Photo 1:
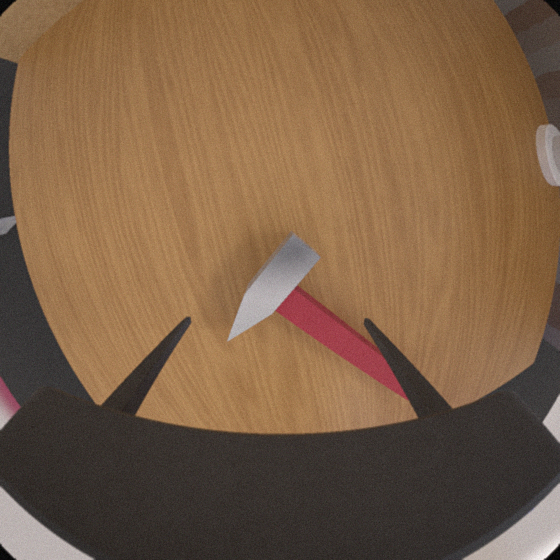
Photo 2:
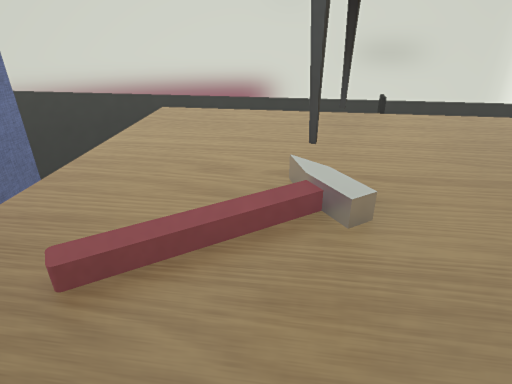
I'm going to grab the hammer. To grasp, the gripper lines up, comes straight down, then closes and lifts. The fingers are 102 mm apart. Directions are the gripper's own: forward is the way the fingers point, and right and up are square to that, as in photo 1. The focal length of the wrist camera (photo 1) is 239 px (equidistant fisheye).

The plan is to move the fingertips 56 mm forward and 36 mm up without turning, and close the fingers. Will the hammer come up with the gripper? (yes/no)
no

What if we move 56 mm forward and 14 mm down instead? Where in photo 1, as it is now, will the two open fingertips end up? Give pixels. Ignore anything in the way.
[215, 302] and [339, 304]

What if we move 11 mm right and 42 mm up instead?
[201, 247] and [390, 251]

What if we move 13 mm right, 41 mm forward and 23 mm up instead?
[223, 264] and [365, 266]

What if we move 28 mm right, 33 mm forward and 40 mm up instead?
[242, 242] and [391, 246]
